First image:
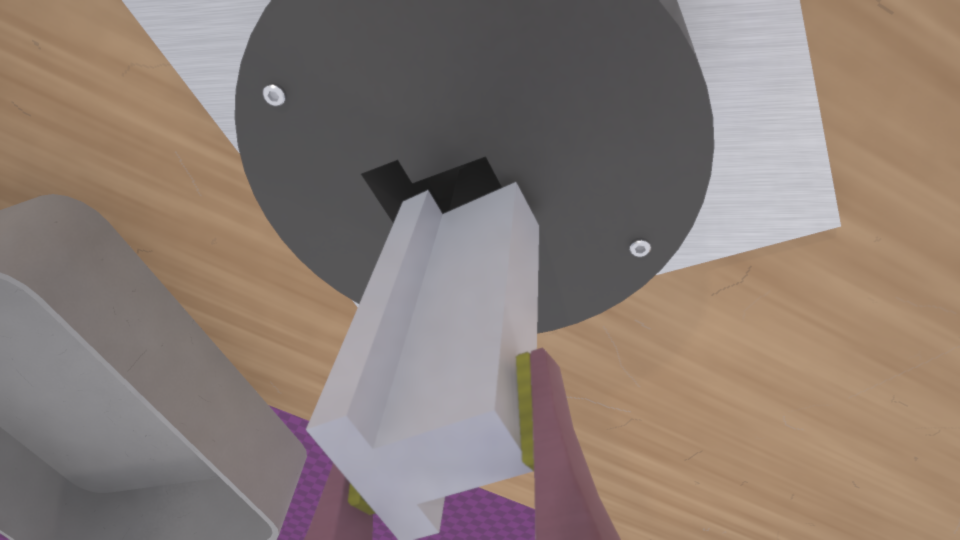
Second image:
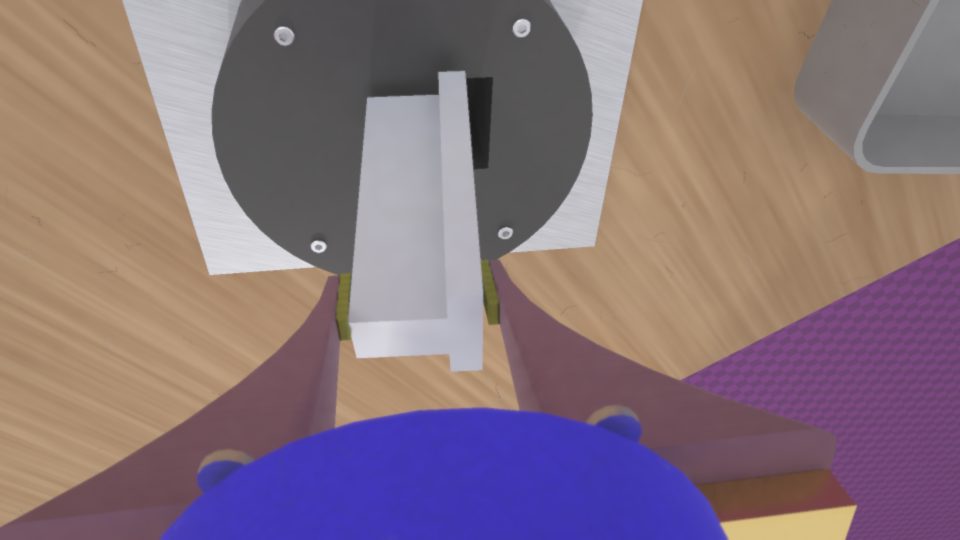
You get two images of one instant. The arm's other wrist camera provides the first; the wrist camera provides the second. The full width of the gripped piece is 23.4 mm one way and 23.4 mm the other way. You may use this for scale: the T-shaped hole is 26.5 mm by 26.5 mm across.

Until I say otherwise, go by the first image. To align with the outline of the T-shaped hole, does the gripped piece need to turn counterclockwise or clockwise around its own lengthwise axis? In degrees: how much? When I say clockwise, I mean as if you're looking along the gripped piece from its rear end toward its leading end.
clockwise, 3°
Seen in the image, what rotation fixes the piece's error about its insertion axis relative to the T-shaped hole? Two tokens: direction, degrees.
clockwise 3
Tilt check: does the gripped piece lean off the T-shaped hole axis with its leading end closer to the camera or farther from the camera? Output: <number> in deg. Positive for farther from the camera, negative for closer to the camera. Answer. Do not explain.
9
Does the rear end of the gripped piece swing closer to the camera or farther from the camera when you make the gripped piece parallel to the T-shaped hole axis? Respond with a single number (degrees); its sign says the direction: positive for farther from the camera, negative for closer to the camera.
9
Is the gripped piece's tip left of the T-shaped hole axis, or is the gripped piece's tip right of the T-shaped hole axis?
right
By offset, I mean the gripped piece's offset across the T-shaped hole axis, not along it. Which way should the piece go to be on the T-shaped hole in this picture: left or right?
left
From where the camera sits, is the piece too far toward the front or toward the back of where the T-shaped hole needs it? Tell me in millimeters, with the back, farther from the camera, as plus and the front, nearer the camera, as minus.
+1.2 mm
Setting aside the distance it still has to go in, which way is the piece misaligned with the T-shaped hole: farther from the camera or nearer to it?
Farther
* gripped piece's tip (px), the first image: (477, 225)
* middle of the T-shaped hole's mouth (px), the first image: (444, 203)
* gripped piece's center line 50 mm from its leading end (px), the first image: (448, 382)
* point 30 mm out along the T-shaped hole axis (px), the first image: (419, 297)
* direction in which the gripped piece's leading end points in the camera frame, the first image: [0.10, -0.52, 0.85]
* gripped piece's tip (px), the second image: (418, 114)
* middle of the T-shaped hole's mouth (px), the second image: (439, 127)
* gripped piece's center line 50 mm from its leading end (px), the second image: (417, 269)
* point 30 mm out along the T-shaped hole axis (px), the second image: (454, 196)
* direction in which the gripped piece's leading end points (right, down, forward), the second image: [-0.05, -0.76, 0.65]
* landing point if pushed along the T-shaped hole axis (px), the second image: (416, 108)
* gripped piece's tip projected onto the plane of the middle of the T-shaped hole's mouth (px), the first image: (479, 216)
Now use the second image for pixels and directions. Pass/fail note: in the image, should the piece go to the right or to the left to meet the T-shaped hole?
To the right
